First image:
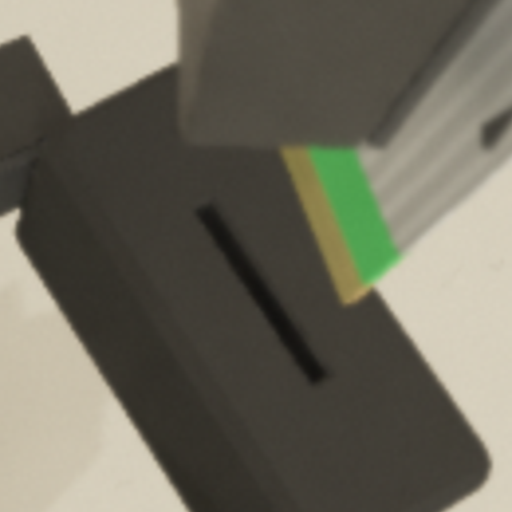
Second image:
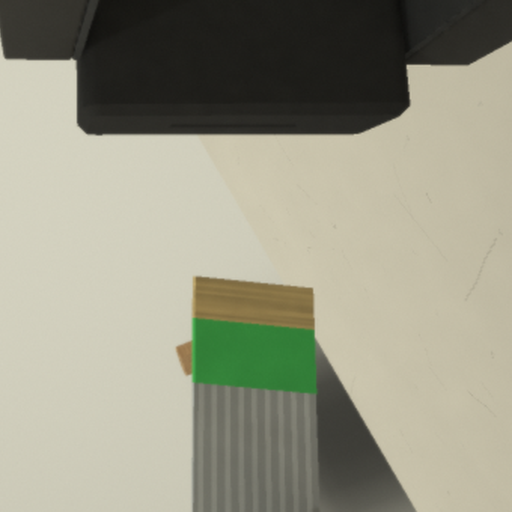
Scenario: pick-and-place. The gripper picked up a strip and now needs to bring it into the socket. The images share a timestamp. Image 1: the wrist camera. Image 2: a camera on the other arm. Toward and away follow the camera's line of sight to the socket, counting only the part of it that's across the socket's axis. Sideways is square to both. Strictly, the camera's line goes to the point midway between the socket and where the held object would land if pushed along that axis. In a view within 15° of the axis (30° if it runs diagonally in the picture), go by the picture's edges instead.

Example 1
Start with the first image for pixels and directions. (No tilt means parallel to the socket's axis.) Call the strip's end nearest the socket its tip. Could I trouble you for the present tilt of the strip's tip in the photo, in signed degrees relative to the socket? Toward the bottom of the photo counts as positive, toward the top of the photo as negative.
-6°
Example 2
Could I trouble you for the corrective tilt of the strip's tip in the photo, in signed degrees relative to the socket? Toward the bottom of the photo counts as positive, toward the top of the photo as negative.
+6°
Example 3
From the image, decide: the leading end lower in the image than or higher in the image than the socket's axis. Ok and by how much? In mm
0 mm
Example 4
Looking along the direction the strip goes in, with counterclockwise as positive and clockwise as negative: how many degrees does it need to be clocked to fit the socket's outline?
11°
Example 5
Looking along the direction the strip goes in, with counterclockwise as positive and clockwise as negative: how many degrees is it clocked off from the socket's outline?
-11°
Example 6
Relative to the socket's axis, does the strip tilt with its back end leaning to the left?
Yes
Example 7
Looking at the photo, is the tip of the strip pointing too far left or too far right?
It's pointing too far right.
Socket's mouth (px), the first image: (261, 290)
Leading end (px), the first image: (306, 194)
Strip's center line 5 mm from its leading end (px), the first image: (329, 166)
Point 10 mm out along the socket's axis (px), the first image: (305, 232)
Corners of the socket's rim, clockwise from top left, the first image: (194, 208), (211, 199), (329, 374), (312, 383)
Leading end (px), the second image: (253, 282)
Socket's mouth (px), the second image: (234, 125)
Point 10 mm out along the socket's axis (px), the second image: (239, 221)
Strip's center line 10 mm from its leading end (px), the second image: (254, 388)
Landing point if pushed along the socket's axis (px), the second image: (244, 123)
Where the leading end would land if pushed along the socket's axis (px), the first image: (235, 293)
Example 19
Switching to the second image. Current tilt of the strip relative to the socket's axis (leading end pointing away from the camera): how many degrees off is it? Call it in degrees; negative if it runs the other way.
5
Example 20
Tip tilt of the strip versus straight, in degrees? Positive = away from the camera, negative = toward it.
+5°
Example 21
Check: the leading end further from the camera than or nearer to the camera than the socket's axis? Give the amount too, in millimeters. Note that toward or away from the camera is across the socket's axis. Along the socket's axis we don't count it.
Nearer, 1 mm
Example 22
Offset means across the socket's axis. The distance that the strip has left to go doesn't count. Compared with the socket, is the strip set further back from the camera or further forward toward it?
Further forward
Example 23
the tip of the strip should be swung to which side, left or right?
left
